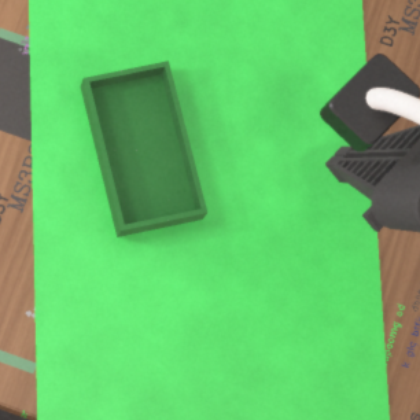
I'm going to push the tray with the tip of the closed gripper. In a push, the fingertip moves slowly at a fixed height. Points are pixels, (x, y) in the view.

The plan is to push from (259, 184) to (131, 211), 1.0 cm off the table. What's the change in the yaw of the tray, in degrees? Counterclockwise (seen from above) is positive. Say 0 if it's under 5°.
-42
